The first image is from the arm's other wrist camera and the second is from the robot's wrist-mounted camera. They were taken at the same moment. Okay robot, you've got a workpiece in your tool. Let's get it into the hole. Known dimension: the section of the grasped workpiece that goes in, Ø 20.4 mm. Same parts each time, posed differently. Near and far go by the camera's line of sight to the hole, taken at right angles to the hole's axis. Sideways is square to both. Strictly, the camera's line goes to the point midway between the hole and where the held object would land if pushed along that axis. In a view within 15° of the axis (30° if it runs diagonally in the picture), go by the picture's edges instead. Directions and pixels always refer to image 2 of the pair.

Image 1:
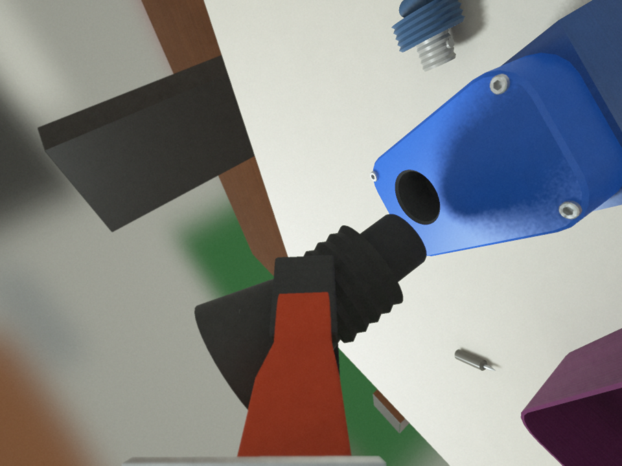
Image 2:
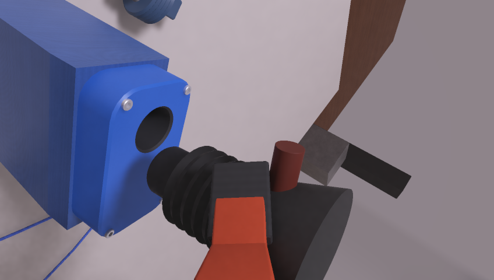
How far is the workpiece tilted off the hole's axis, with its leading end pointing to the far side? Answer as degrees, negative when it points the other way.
12
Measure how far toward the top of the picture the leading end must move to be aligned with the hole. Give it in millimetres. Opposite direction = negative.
11.4
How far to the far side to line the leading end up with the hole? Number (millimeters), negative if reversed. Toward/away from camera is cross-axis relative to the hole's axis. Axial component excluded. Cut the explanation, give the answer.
3.6
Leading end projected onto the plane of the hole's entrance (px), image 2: (135, 149)
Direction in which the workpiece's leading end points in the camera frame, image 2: [-0.80, -0.34, 0.49]

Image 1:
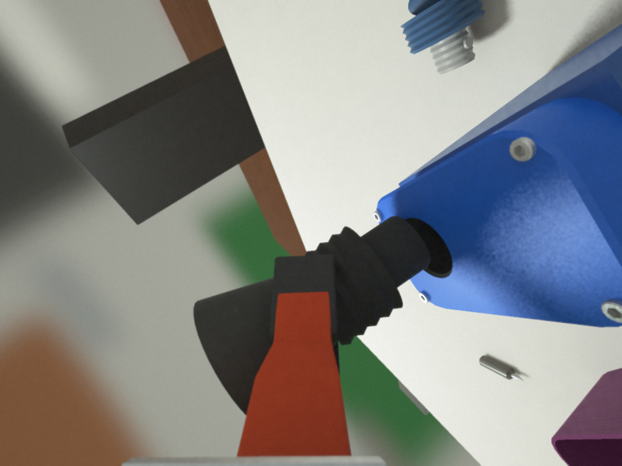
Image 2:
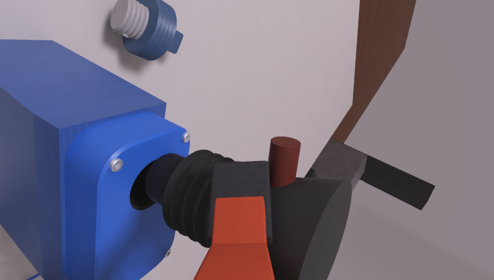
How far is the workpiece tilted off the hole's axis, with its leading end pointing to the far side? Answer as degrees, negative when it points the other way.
9
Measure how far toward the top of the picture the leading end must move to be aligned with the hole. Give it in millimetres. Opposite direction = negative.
-4.8
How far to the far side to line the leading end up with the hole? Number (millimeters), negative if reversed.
-1.5
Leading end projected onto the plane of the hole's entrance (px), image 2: (161, 174)
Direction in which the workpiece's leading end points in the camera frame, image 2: [-0.83, -0.26, 0.49]

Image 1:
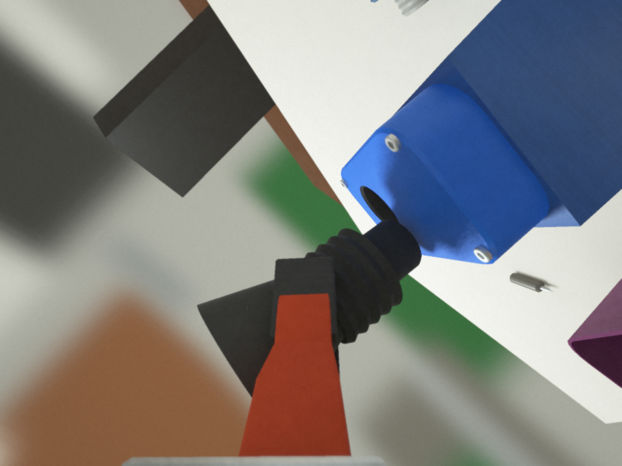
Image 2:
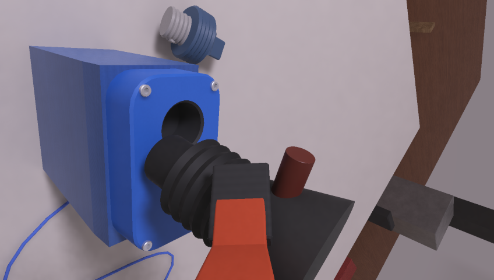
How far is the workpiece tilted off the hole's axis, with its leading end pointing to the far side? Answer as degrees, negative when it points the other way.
-13
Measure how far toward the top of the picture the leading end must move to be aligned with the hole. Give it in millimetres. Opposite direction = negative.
14.2
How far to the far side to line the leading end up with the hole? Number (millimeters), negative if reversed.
7.3
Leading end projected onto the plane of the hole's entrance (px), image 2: (157, 154)
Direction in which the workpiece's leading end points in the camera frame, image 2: [-0.79, -0.45, 0.42]

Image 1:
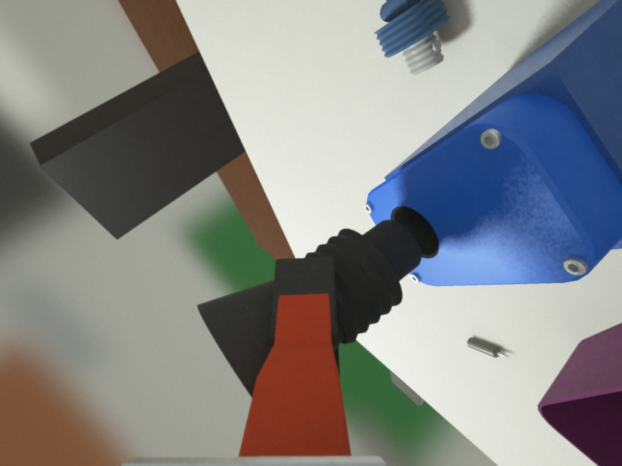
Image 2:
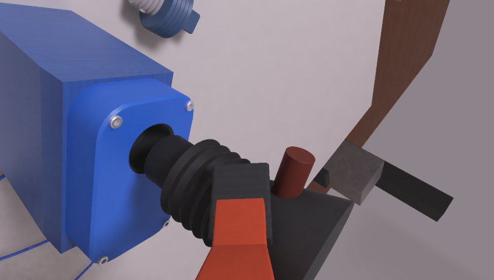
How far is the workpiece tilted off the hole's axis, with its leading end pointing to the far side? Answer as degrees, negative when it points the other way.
0
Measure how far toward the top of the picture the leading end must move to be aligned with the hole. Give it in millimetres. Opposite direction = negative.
0.0
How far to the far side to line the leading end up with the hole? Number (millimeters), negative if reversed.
0.0
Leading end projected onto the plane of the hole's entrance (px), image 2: (152, 149)
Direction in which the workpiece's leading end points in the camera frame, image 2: [-0.79, -0.45, 0.42]

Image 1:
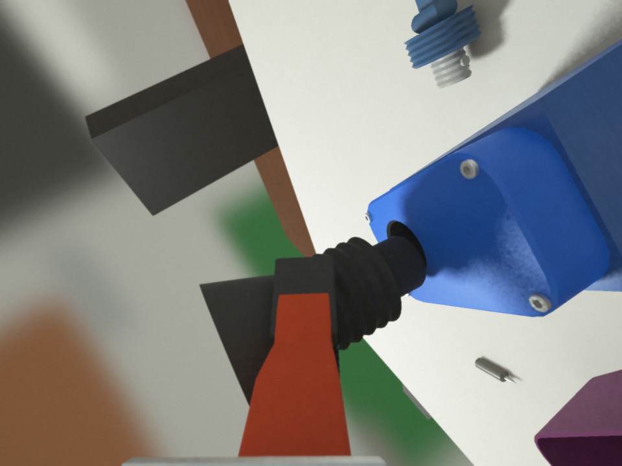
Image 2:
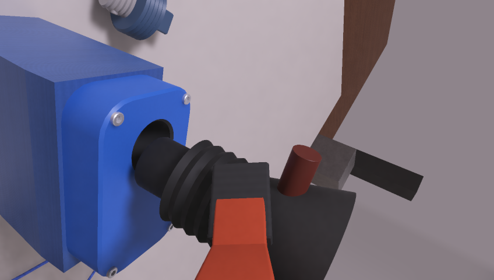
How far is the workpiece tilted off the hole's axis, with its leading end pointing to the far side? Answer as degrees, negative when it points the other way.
-6
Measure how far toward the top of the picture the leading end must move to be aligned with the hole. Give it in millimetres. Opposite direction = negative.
4.8
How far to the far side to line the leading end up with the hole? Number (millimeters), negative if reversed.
1.5
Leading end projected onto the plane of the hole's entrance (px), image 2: (146, 157)
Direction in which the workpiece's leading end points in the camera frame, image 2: [-0.87, -0.42, 0.26]

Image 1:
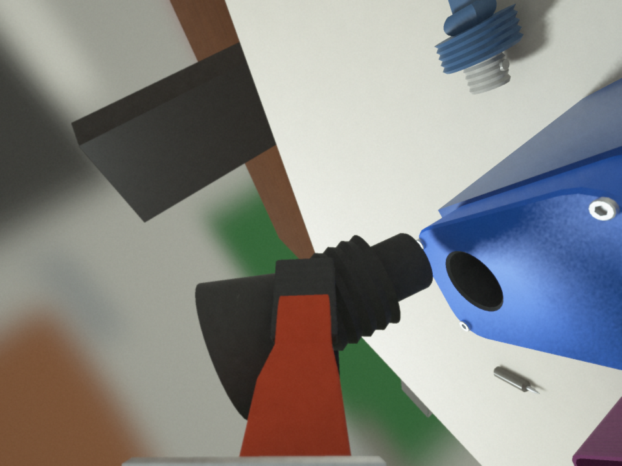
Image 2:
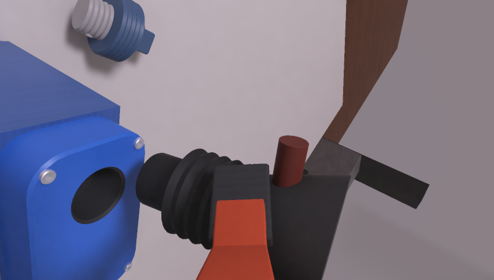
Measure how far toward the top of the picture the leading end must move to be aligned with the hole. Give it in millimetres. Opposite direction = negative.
-15.0
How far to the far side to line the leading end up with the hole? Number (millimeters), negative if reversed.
-5.7
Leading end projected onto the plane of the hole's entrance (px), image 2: (132, 166)
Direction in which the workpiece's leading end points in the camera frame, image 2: [-0.91, -0.26, 0.33]
